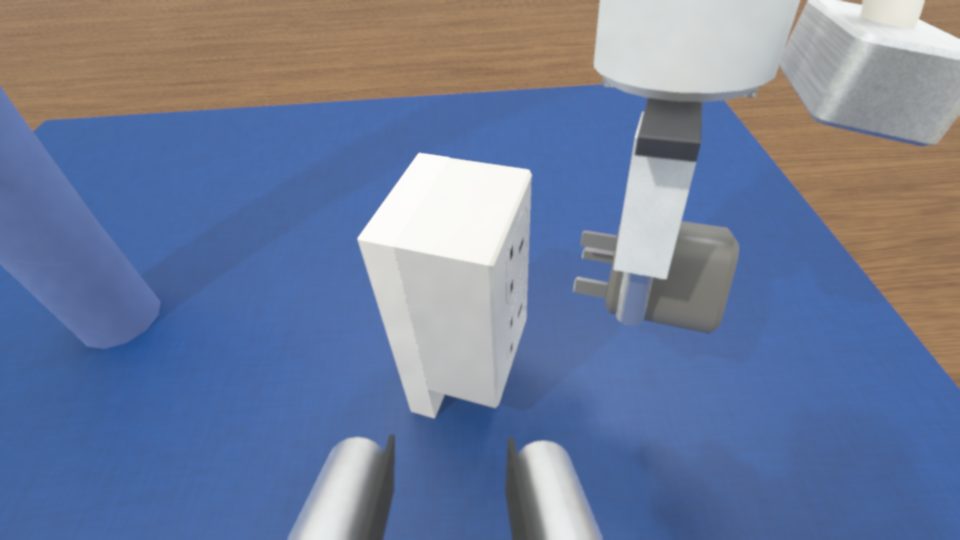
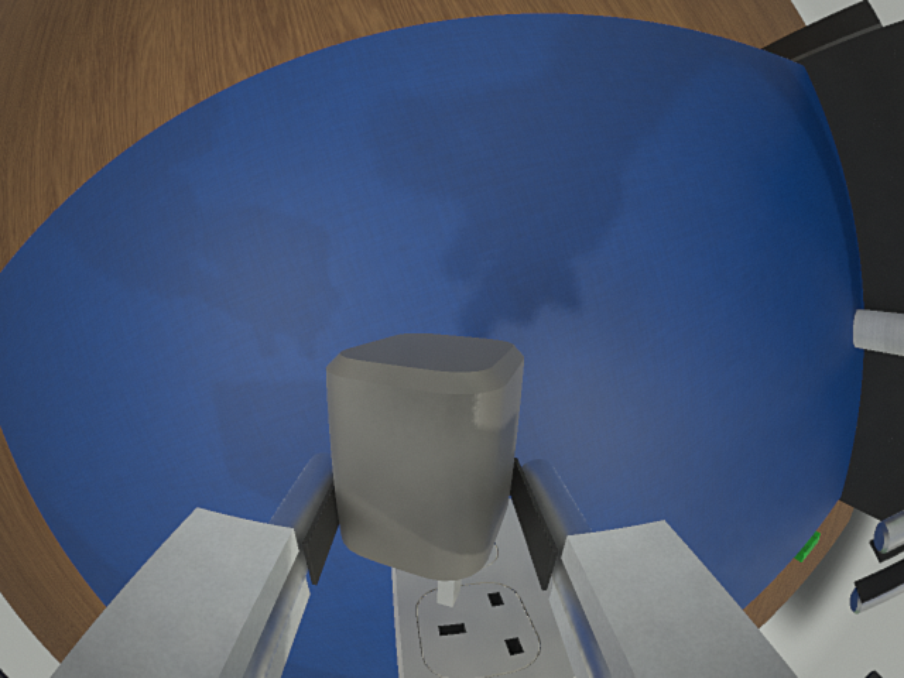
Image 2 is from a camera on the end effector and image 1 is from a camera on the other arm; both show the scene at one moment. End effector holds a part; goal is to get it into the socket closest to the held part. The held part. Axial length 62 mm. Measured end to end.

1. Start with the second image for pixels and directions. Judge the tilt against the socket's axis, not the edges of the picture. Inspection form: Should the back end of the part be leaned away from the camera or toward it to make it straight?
The back end should be leaned 2.1° away from the camera.
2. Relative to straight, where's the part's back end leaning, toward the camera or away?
It's leaning toward the camera.
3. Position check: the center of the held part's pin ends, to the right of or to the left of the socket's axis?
left
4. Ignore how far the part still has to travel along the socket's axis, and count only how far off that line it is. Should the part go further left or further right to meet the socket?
right
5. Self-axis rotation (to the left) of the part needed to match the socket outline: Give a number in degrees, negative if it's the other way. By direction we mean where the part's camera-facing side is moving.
-28.3
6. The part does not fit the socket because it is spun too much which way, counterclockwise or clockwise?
clockwise
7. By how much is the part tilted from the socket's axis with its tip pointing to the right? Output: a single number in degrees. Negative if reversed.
-2.0
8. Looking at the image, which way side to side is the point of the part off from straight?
Left
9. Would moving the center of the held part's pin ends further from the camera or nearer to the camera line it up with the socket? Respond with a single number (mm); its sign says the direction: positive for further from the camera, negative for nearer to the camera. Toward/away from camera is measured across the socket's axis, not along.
-2.8
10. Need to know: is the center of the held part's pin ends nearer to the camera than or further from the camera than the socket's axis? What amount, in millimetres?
2.8 mm further
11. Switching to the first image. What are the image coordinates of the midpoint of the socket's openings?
(517, 256)
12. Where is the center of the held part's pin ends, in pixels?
(581, 256)
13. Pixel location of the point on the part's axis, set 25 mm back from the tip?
(636, 265)
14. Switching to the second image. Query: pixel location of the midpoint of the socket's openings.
(475, 626)
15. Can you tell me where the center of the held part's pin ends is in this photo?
(429, 562)
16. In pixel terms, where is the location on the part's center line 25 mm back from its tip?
(431, 493)
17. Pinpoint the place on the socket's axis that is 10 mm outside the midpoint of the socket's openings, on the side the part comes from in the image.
(477, 608)
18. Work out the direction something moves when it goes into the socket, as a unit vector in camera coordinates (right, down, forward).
[-0.01, 0.99, 0.12]
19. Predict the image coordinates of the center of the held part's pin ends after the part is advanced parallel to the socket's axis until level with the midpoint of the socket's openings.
(432, 619)
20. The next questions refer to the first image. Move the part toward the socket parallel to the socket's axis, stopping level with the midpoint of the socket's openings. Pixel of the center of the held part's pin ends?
(524, 245)
